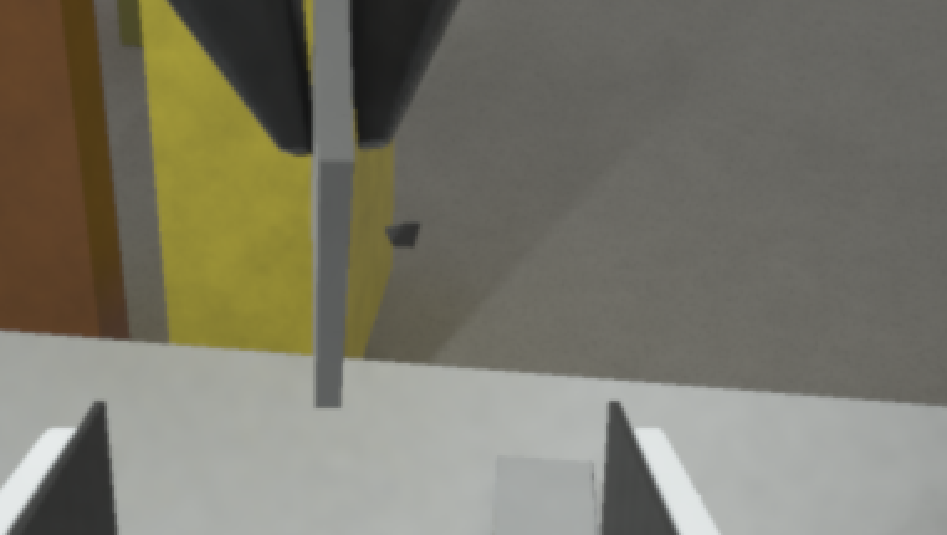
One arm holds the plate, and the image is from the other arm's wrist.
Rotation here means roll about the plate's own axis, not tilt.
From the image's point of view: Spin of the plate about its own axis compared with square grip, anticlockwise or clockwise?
Clockwise
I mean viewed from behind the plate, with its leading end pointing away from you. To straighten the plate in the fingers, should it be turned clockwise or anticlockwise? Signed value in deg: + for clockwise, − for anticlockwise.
+9
